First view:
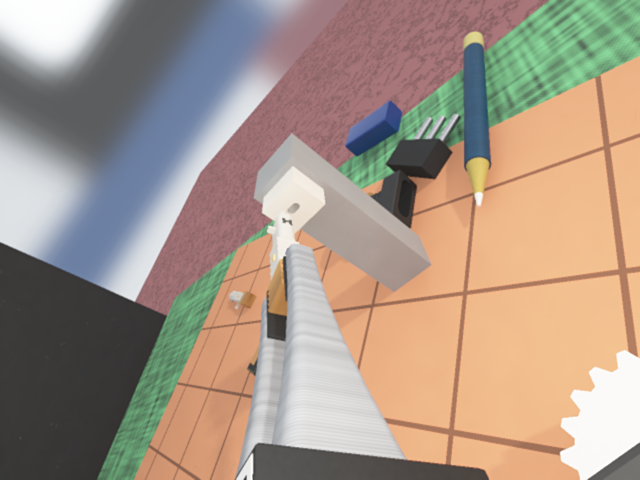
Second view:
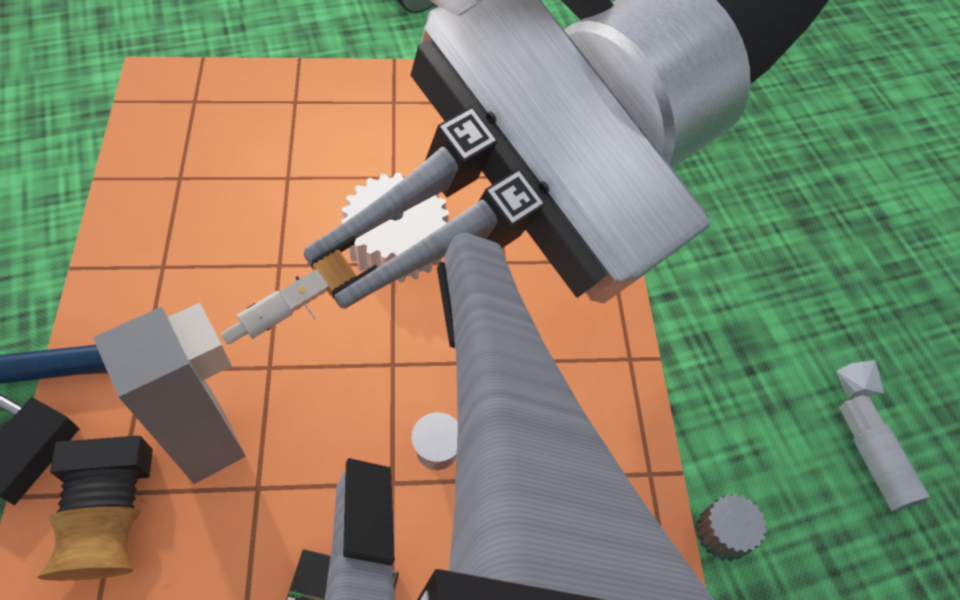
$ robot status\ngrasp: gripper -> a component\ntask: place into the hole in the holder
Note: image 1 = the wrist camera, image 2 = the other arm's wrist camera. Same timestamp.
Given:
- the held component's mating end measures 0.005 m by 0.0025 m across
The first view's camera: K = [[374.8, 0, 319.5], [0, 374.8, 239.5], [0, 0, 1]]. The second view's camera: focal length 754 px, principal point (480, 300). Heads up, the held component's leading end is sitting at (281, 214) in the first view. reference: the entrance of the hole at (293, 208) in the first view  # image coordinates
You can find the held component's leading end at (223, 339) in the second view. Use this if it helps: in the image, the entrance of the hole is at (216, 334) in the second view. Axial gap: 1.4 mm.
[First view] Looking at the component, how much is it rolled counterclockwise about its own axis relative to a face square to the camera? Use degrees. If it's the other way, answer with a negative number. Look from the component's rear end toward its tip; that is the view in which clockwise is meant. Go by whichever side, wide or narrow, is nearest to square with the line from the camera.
-23
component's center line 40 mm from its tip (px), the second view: (323, 279)
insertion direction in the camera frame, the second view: [-0.84, 0.43, -0.32]
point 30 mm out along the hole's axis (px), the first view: (293, 259)
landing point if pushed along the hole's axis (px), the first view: (281, 212)
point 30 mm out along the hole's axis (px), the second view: (296, 297)
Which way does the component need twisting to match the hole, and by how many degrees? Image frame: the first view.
Clockwise, 20°
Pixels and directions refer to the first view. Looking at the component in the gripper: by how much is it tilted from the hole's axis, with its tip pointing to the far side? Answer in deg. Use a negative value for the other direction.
6
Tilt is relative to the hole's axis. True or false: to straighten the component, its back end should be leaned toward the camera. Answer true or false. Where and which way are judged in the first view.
false
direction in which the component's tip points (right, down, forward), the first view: [-0.13, -0.53, 0.84]
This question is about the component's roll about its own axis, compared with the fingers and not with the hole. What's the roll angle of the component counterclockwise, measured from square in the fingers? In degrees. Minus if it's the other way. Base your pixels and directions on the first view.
2
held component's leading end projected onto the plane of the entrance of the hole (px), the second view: (219, 341)
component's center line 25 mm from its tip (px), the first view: (284, 250)
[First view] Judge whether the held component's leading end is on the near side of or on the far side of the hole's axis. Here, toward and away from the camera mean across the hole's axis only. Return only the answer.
far side
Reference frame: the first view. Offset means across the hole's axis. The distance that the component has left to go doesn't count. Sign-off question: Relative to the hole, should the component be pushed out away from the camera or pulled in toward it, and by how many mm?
In toward the camera, 2.1 mm
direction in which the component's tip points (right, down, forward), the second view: [-0.77, 0.52, -0.36]
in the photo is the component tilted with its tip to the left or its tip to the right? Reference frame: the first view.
left
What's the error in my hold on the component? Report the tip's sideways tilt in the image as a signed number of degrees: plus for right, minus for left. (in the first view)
-4°
